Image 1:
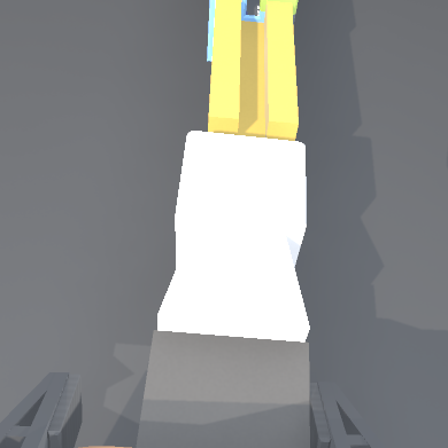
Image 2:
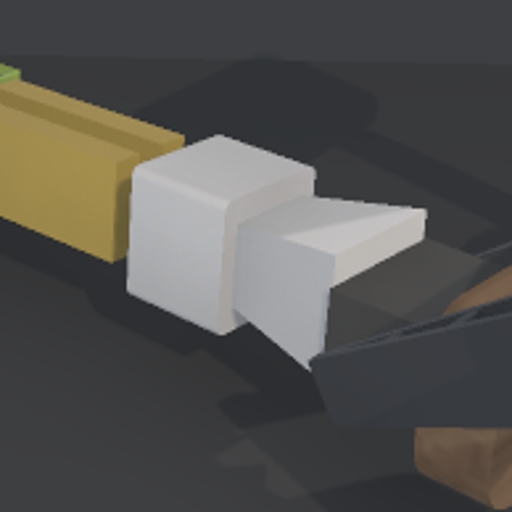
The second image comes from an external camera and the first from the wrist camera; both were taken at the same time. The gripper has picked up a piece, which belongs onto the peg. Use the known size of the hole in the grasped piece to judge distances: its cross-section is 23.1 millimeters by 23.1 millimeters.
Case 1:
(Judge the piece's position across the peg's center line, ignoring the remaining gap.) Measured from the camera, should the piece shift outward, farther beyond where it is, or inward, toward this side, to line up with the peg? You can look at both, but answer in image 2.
Outward
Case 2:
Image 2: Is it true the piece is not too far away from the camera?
Yes
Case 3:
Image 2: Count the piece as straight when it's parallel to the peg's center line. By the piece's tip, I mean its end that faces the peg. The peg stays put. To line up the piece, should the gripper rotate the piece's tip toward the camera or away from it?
Rotate the tip 2.2° toward the camera.
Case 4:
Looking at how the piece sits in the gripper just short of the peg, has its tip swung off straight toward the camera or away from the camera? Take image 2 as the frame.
Its tip has swung 2.2° away from the camera.
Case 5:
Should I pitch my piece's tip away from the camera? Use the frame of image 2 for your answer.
No.
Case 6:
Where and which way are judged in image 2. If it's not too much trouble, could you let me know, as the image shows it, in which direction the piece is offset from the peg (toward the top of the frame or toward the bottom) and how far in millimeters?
Toward the bottom of the frame, 0.9 mm
